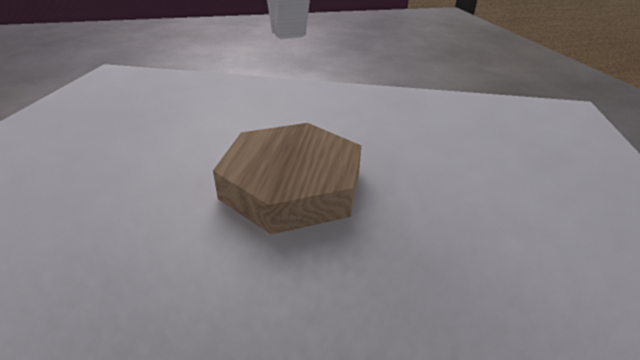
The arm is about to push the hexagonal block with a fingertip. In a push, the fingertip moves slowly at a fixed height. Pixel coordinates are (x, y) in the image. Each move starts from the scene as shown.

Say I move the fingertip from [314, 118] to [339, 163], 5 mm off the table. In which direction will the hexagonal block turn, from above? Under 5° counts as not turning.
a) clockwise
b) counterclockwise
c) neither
a

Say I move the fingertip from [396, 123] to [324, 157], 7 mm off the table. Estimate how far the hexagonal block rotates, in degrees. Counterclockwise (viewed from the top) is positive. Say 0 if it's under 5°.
0

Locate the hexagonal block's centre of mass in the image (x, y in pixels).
[291, 171]

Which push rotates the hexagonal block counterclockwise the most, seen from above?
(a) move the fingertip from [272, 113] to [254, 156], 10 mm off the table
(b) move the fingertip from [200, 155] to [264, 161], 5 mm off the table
(a)

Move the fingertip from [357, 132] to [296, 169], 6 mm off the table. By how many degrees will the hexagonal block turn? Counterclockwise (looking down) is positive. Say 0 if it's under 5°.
0

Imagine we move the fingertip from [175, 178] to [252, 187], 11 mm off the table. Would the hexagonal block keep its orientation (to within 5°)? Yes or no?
No

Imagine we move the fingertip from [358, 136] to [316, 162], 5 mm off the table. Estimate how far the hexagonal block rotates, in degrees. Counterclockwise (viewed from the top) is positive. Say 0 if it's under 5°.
0

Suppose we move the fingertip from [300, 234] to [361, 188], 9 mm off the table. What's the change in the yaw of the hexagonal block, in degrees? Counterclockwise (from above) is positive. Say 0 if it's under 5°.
20

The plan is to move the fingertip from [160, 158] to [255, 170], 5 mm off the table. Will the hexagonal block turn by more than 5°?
No

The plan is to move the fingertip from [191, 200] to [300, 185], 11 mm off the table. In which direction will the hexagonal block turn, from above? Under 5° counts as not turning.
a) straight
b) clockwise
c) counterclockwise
c

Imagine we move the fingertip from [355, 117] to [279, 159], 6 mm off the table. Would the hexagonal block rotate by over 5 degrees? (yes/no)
yes

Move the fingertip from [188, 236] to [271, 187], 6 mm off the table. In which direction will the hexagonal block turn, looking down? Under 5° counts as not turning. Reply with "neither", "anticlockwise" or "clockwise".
neither

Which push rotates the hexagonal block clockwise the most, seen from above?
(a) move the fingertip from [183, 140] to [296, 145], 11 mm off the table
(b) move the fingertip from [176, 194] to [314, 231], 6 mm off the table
(a)
